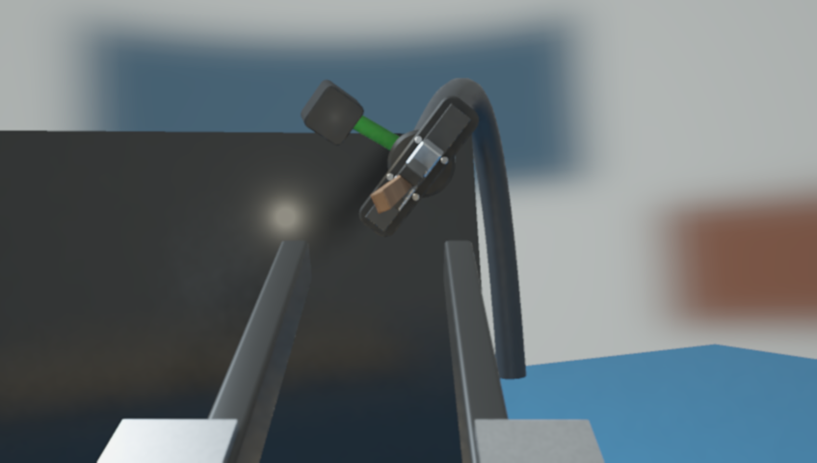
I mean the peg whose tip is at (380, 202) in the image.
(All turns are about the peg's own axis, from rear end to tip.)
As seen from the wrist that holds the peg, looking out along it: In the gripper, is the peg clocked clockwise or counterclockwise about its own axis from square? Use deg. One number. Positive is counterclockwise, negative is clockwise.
28.5
